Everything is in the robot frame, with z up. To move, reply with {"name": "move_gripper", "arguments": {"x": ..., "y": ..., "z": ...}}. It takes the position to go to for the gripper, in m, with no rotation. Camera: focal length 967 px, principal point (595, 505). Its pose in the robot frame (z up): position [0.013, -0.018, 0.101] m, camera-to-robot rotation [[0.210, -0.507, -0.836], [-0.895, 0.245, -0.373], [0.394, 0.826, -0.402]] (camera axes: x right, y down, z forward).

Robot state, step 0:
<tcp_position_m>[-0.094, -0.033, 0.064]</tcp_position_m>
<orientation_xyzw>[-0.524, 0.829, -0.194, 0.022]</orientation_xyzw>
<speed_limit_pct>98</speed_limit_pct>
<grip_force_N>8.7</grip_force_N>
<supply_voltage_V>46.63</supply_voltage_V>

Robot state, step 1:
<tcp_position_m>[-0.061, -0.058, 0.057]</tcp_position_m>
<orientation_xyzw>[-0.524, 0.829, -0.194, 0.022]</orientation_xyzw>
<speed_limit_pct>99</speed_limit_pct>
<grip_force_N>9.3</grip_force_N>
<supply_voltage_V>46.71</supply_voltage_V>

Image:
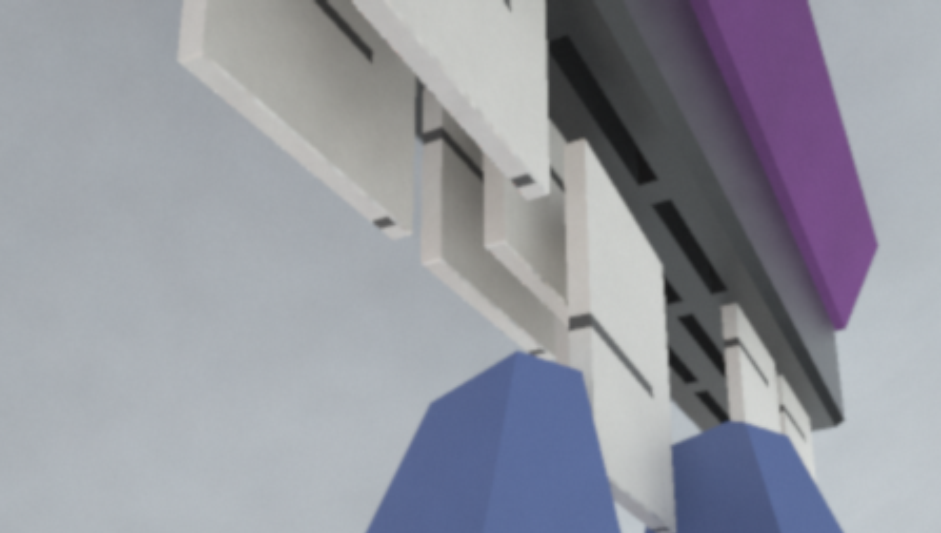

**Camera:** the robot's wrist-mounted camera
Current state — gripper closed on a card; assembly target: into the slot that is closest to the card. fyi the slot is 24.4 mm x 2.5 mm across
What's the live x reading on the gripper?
-0.061

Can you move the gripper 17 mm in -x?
{"name": "move_gripper", "arguments": {"x": -0.078, "y": -0.058, "z": 0.057}}

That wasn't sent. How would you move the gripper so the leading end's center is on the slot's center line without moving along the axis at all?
{"name": "move_gripper", "arguments": {"x": -0.058, "y": -0.056, "z": 0.057}}

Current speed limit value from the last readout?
99%
